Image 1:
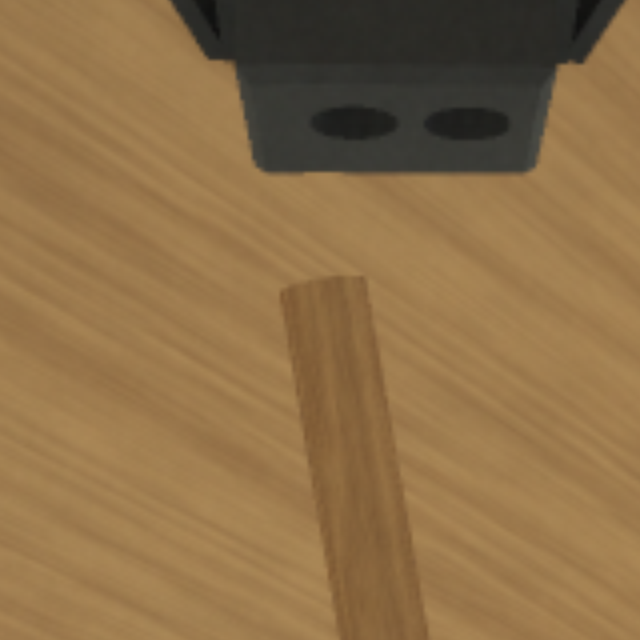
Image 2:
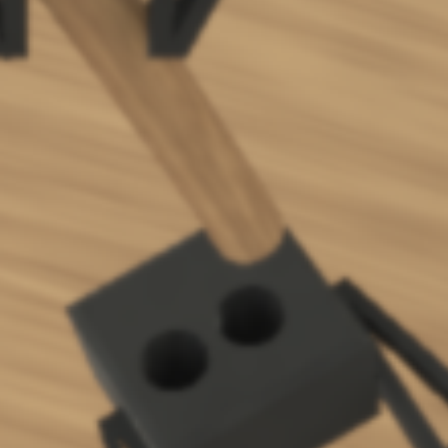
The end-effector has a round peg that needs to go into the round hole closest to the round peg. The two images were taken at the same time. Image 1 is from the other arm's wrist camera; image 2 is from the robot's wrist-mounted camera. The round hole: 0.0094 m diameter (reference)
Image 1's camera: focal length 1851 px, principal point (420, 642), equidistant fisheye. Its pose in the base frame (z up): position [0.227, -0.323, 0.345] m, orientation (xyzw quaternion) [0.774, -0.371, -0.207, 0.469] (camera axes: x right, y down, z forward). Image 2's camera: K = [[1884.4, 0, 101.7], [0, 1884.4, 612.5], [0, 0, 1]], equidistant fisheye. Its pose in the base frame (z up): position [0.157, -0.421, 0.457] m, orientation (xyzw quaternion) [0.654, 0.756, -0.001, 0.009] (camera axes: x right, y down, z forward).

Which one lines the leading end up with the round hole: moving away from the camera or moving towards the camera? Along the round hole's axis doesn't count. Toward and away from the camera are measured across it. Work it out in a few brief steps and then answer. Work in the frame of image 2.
Image 2: leading end at (250, 231), round hole at (251, 315)
Image 1: leading end at (322, 285), round hole at (354, 123)
Let g be the gap along the axis, d the offset away from image 2's camera, and s the offset to the right in image 2
s ≈ 2.5 mm
In image 2 it looks 10.4 mm out along the axis: 0.49 g + 0.87 d - 0.01 s = 10.4
In image 1 it looks 16.8 mm out along the axis: 0.93 g + 0.35 d - 0.11 s = 16.8
Solving: g = 17.6 mm, d = 2.1 mm
Answer: Towards
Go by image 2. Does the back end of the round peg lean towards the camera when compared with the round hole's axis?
No
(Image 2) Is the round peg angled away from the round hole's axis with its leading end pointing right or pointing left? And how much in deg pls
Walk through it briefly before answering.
Leading end at (250, 231)
30 mm back along its center line: (161, 98)
If it were straight, that would be at (218, 95)
The difference has a component of 56.2 px left
At about 8.89 px/mm, that's 56.2 / 8.89 = 6.3 mm
Its back end leans asin(6.3 / 30) = 12° that way, so its leading end points right
Answer: 12 degrees right
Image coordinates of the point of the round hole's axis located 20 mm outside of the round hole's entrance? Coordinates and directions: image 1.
(351, 305)
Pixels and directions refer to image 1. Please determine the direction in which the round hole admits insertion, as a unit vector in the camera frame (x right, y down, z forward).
[0.00, -0.99, 0.10]
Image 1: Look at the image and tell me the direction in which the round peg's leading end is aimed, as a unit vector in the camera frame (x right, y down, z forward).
[-0.17, -0.98, -0.03]
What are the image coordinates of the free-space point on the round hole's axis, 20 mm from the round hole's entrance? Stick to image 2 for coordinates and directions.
(231, 239)
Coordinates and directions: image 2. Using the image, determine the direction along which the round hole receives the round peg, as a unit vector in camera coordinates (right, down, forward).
[0.19, 0.33, 0.92]
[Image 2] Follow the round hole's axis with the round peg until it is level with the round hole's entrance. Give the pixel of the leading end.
(265, 298)
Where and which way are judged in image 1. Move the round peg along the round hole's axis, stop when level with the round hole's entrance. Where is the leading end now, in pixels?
(325, 127)
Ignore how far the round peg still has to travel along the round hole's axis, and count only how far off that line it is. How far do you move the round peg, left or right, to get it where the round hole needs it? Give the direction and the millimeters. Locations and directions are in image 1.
3.0 mm right
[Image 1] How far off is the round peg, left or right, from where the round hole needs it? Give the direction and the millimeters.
3.0 mm left
